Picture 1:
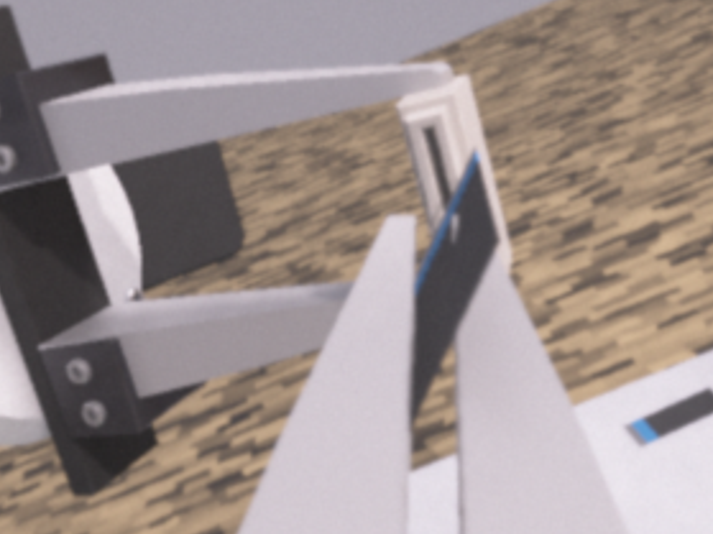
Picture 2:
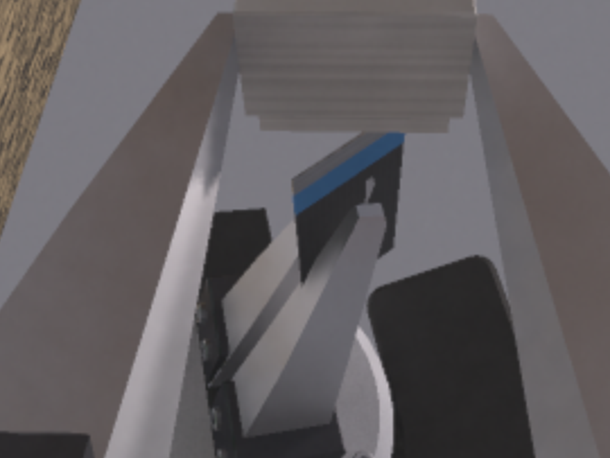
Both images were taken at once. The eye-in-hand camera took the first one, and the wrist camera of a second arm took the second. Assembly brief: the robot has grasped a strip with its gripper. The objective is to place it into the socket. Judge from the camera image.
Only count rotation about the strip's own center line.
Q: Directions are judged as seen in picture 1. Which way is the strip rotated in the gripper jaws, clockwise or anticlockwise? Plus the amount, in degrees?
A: Clockwise, 24°
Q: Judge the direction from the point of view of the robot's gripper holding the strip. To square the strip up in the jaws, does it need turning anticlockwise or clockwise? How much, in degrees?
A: Anticlockwise, 24°
